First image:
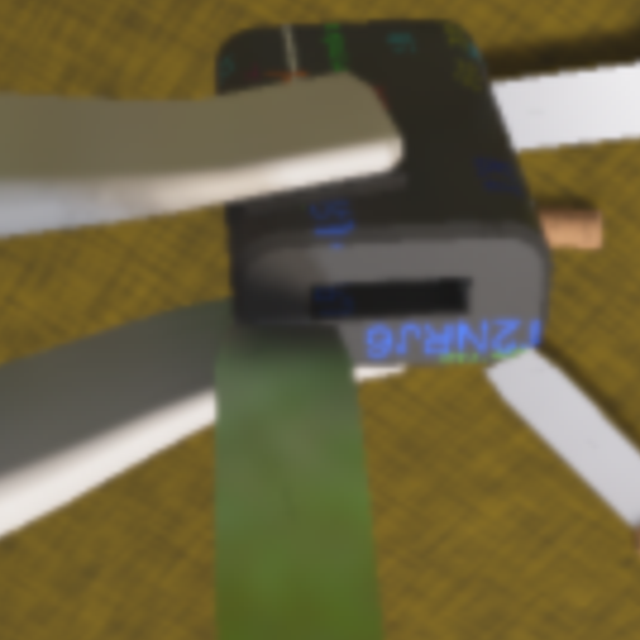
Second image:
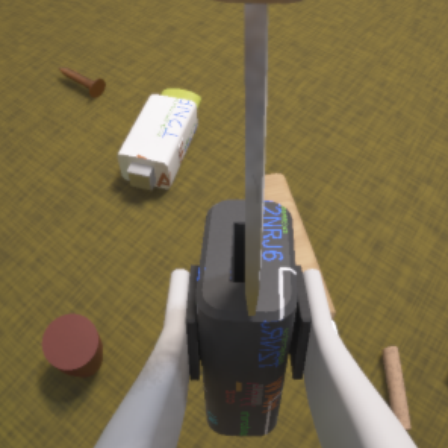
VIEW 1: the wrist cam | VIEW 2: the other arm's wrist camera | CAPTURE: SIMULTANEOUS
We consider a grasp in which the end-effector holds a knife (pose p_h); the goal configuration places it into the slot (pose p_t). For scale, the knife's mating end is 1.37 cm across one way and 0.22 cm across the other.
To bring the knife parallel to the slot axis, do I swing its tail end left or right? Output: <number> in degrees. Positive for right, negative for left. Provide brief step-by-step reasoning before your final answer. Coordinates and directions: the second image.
Tip at (253, 290)
30 mm back along its center line: (256, 143)
If it were straight, that would be at (260, 140)
The difference has a component of 3.6 px left
At about 7.52 px/mm, that's 3.6 / 7.52 = 0.5 mm
Its tail end leans asin(0.5 / 30) = 1° that way, so its tip points right
So: 1
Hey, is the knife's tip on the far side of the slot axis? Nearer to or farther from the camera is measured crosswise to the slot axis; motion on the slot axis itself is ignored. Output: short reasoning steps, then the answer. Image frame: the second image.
The second image: tip at (253, 290), slot at (244, 250)
The first image: tip at (282, 329), slot at (390, 299)
Let g be the gap along the axis, d the offset away from the second image's camera, and s the offset to the right in the second image
s ≈ 2.0 mm
In the second image it looks -6.9 mm out along the axis: 0.72 g + 0.69 d - 0.01 s = -6.9
In the first image it looks -11.4 mm across the axis (right is positive): 0.99 d - 0.16 s = -11.4
Solving: g = 1.2 mm, d = -11.2 mm
So: No
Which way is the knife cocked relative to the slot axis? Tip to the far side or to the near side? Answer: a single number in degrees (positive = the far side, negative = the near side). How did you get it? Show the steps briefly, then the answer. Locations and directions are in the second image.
Tip at (253, 290)
30 mm back along its center line: (256, 143)
If it were straight, that would be at (260, 140)
The difference has a component of 3.3 px to the near side
At about 3.9 px/mm, that's 3.3 / 3.9 = 0.8 mm
Its tail end leans asin(0.8 / 30) = 2° that way, so its tip points to the far side
So: 2
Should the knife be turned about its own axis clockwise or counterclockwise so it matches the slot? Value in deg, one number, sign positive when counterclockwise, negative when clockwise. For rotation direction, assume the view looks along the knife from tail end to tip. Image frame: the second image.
2
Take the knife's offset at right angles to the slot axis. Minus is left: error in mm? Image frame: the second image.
2.0 mm
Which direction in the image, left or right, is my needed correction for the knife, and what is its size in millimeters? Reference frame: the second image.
Left, 2.0 mm
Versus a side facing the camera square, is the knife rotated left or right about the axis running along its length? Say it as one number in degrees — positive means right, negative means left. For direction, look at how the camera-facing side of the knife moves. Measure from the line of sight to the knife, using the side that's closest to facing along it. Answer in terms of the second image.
-2
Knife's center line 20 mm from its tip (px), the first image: (289, 455)
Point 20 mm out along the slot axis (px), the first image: (414, 425)
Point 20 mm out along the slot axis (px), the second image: (246, 163)
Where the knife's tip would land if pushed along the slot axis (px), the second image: (253, 295)
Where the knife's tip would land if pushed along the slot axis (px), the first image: (281, 321)
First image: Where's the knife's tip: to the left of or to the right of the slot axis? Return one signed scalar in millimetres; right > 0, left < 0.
-11.4
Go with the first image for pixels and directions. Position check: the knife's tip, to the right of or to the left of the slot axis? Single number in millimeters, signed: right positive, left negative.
-11.4
